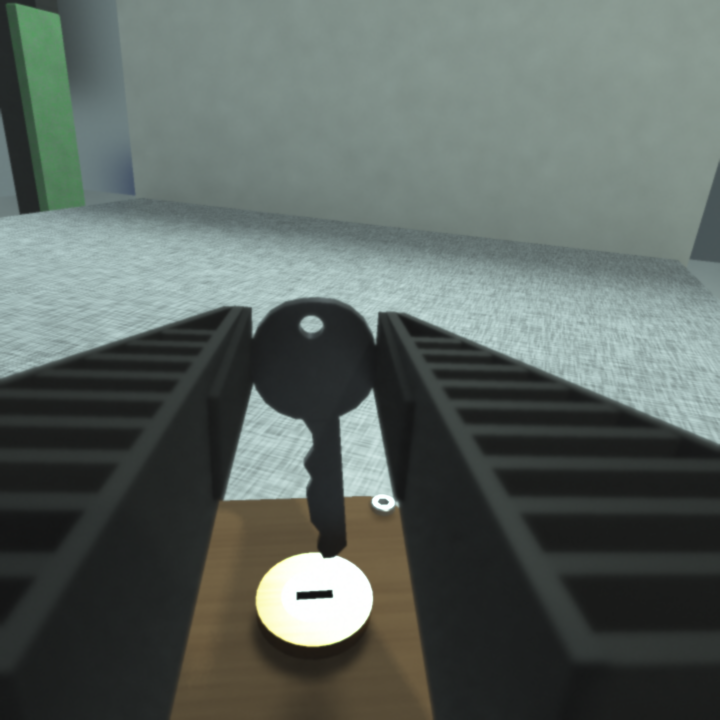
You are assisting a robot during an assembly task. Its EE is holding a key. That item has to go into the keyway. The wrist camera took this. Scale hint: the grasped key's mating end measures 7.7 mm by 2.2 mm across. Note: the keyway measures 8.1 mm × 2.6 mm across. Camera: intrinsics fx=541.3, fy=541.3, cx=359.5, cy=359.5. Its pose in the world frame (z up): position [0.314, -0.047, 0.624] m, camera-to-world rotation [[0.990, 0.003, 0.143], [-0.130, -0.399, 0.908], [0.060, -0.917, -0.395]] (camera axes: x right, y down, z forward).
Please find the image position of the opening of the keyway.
[314, 595]

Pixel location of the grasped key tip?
[328, 555]

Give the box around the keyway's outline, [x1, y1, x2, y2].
[295, 589, 334, 601]

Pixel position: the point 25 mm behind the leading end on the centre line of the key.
[320, 447]

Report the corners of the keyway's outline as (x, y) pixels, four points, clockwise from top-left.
[295, 591], [333, 589], [334, 598], [295, 601]

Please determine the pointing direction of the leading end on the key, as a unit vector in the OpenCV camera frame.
[0.04, 0.93, 0.36]

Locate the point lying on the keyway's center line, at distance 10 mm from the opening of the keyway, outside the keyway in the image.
[316, 558]

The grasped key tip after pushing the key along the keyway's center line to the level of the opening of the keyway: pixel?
[326, 598]

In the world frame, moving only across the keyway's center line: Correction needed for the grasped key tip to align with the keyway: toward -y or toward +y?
+y

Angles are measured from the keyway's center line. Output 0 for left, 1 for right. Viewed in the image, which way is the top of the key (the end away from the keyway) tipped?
0

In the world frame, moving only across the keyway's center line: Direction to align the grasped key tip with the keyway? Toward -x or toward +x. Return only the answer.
-x

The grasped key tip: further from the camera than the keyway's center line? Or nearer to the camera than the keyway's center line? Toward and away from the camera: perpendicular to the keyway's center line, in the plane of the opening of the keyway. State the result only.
Nearer

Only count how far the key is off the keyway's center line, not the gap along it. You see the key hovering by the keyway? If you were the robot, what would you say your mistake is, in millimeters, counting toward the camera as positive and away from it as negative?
+0.9 mm

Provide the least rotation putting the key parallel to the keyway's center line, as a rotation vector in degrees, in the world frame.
[3, 5, 0]

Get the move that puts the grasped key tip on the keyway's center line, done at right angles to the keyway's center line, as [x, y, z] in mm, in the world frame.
[-2.4, 1.2, 0.0]

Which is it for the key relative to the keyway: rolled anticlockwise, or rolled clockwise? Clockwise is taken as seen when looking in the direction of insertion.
Clockwise

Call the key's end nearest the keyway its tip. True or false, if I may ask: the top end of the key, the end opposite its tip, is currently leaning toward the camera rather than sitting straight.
False

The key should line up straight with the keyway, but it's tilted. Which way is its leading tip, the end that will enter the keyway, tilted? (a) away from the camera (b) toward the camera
b

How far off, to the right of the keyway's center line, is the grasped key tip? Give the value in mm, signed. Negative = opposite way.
+2.5

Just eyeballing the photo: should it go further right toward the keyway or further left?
It should go further left.
